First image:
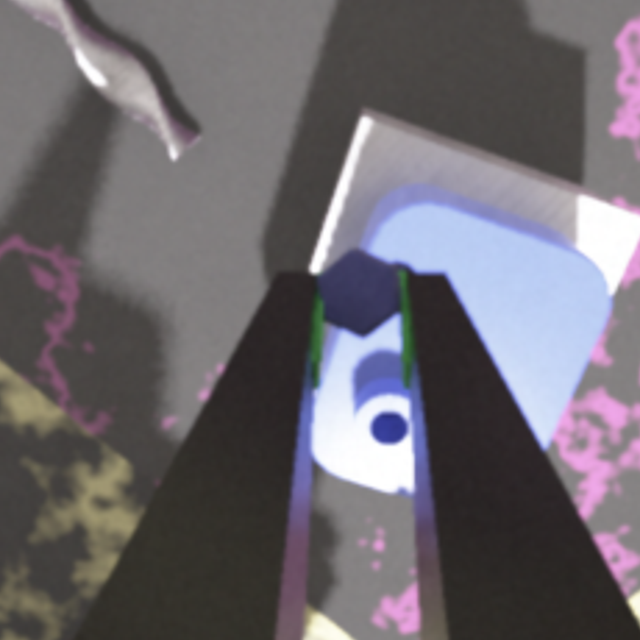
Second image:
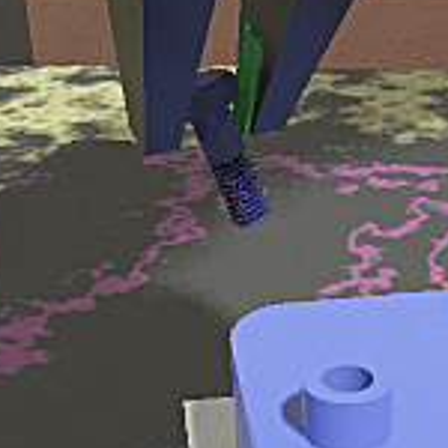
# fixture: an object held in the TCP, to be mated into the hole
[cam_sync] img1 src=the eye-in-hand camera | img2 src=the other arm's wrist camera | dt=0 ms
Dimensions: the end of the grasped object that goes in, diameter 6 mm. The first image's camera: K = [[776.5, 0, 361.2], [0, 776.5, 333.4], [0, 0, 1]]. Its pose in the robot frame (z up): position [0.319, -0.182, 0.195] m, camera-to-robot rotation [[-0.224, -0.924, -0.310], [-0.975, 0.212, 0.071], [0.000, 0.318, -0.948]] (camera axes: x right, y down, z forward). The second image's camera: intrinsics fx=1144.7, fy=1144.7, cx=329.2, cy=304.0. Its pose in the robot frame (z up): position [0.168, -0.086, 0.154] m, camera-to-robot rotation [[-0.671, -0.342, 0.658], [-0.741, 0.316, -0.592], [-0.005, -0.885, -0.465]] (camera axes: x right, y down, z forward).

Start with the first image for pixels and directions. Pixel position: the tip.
(399, 281)

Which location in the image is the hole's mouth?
(389, 428)

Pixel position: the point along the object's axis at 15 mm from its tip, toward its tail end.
(370, 290)

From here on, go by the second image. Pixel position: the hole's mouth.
(347, 378)

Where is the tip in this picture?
(253, 218)

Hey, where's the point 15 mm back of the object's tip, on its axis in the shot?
(214, 125)

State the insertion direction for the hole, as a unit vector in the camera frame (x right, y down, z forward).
[0.00, 0.89, 0.47]

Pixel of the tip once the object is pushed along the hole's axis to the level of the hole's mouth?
(255, 290)

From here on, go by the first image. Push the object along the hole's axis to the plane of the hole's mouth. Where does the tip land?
(395, 262)

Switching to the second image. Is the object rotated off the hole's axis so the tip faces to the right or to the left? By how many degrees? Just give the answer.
19° right

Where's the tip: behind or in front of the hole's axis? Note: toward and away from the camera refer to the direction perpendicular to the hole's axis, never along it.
behind

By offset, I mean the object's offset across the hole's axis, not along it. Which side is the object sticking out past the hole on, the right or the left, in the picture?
left

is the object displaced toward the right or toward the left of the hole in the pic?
toward the left

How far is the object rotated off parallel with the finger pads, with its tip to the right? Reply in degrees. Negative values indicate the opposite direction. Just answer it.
16
